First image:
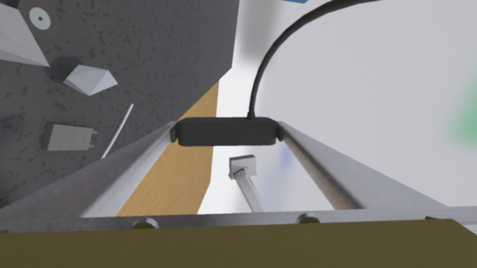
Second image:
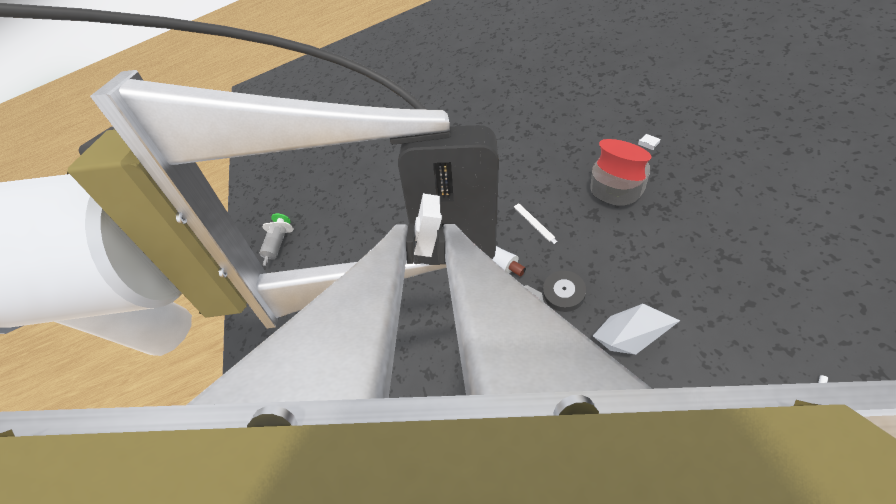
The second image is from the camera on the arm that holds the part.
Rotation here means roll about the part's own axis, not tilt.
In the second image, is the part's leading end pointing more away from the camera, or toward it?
away

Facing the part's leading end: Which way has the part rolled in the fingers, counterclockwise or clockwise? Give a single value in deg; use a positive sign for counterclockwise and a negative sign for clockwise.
10.8
